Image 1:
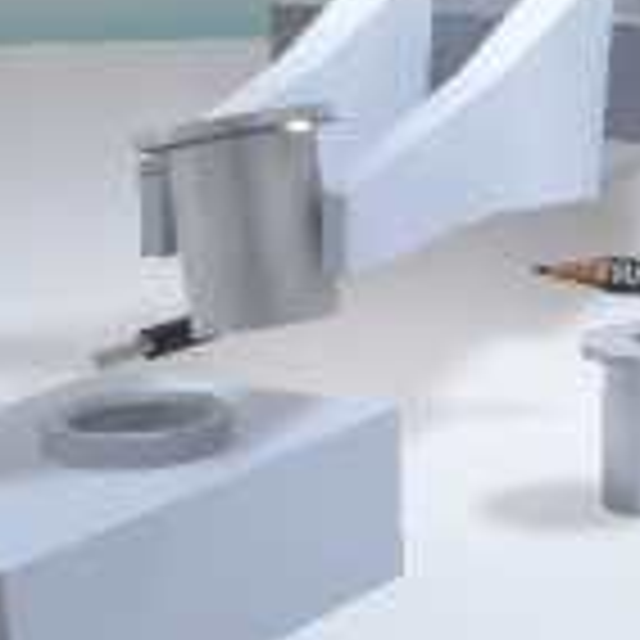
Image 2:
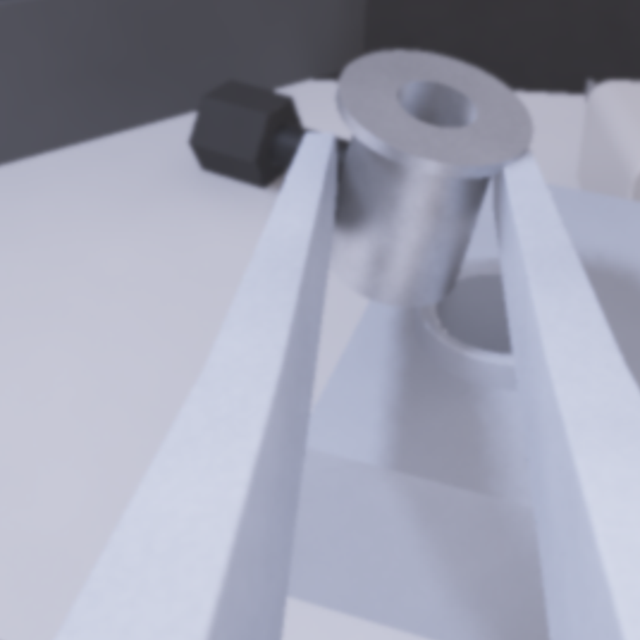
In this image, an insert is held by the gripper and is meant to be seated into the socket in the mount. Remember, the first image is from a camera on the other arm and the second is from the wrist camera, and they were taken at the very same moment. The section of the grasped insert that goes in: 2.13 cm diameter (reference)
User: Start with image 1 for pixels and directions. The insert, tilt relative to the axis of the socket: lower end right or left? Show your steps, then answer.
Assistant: Lower end at [268, 325]
20 mm back along its center line: [244, 181]
If it were straight, that would be at [260, 180]
The difference has a component of 15.0 px left
At about 7.27 px/mm, that's 15.0 / 7.27 = 2.1 mm
Its top leans asin(2.1 / 20) = 6° that way, so its lower end points right
Answer: Right

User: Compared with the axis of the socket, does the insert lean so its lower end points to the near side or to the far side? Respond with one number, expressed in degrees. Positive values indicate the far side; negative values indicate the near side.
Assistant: -10

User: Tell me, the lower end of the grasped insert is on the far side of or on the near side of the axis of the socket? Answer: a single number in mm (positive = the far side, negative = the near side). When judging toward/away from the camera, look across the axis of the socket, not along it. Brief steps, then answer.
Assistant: Image 1: lower end at [268, 325], socket at [135, 411]
Image 2: lower end at [391, 256], socket at [502, 305]
Let g be the gap along the axis, d the offset away from image 1's camera, and s the offset to the right in image 1
s ≈ 19.5 mm
In image 1 it looks 10.7 mm out along the axis: 0.97 g + 0.25 d - 0.01 s = 10.7
In image 2 it looks 4.6 mm out along the axis: 0.82 g - 0.48 d - 0.31 s = 4.6
Solving: g = 11.8 mm, d = -2.1 mm
Answer: -2.1
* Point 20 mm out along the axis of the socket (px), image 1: [124, 272]
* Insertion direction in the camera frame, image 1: [0.05, 0.92, 0.38]
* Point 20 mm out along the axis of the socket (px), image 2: [514, 196]
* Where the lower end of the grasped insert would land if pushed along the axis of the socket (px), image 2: [386, 321]
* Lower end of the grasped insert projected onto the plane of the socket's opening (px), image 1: [272, 406]

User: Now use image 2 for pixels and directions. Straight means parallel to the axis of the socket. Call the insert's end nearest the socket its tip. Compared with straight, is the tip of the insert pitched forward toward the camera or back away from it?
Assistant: The tip is pitched back away from the camera.

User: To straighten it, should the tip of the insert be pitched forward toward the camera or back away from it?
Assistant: The tip should be pitched forward toward the camera.
